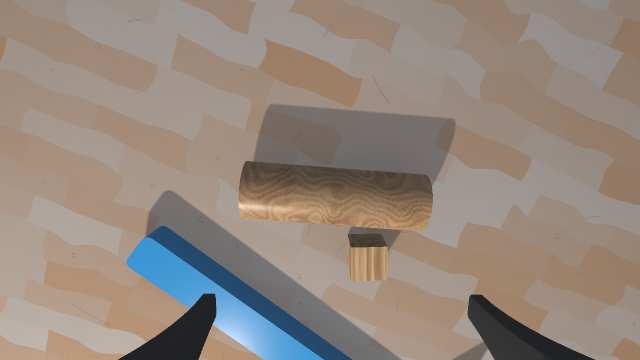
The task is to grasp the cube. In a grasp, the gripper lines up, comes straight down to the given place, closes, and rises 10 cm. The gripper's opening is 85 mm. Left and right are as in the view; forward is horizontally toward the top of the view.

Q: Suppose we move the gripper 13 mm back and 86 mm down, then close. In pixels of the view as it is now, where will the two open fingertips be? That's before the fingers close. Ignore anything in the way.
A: (259, 240) and (401, 241)

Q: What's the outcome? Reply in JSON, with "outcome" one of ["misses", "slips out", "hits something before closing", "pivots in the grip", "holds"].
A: {"outcome": "holds"}

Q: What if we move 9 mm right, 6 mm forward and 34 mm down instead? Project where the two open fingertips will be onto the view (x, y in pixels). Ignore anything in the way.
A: (260, 247) and (455, 248)
